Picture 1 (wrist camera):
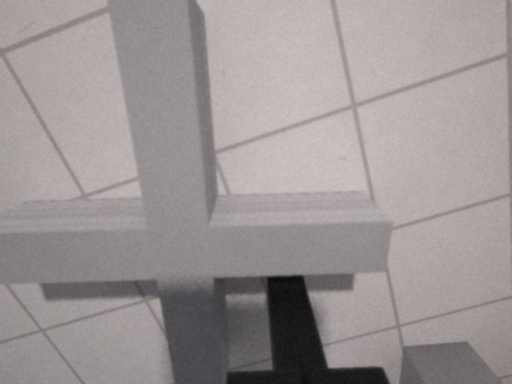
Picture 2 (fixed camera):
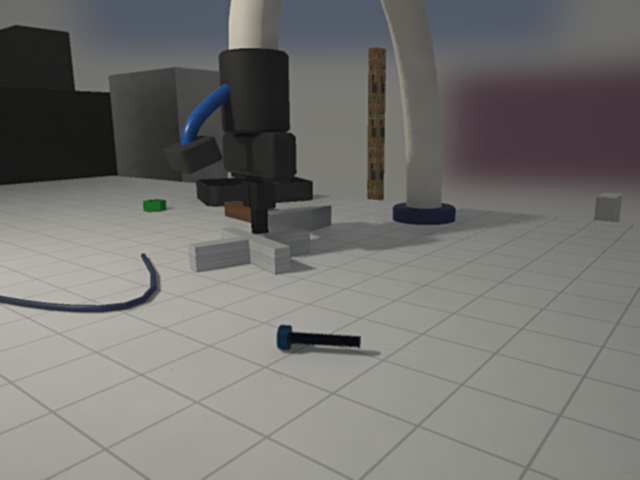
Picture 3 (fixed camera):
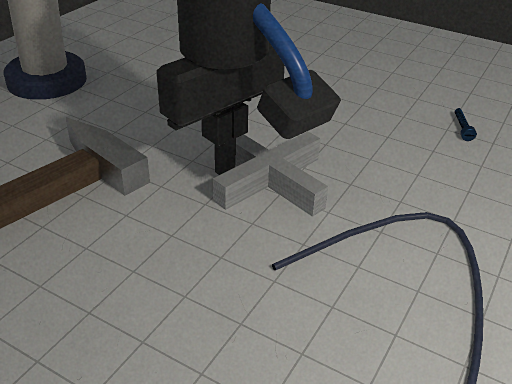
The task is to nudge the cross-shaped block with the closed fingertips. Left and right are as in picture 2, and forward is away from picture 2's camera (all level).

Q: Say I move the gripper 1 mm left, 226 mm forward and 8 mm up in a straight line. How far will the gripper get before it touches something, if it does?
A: About 61 mm
